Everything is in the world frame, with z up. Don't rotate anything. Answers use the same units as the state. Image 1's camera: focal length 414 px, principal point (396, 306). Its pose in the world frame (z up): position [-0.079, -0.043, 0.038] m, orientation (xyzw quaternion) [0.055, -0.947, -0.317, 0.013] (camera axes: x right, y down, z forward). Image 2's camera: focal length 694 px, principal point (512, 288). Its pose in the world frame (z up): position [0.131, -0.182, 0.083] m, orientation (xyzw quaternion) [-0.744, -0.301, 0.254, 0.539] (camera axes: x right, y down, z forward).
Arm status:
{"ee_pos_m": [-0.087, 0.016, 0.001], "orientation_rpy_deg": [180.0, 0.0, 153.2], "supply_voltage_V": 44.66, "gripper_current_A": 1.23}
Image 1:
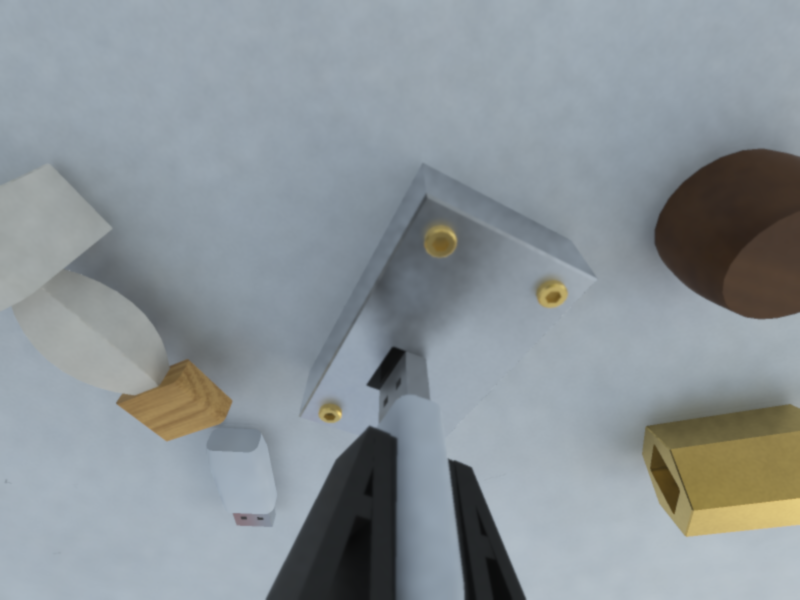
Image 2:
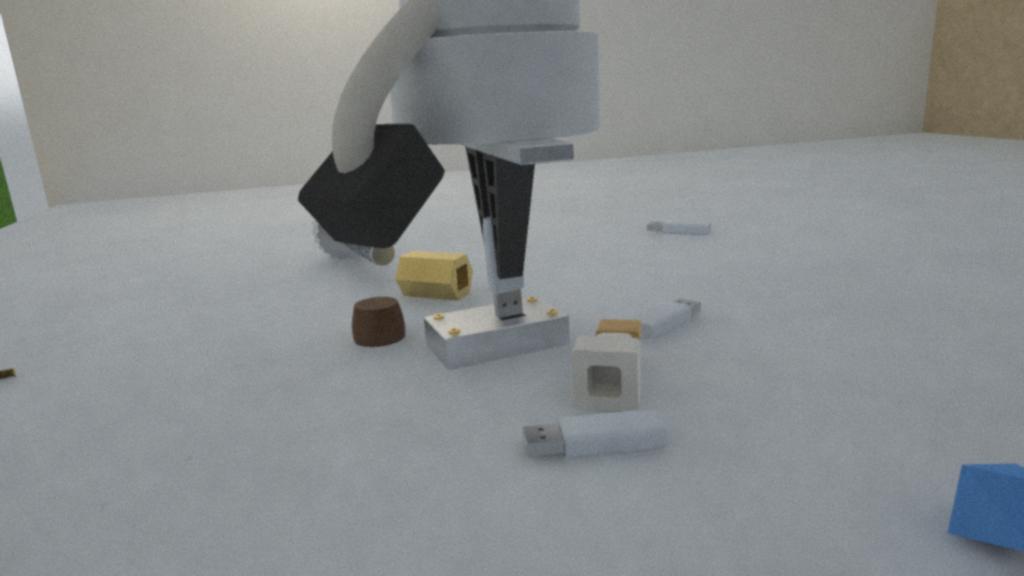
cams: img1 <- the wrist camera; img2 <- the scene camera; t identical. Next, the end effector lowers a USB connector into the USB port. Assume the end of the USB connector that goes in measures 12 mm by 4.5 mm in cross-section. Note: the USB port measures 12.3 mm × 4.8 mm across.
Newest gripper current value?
1.23 A
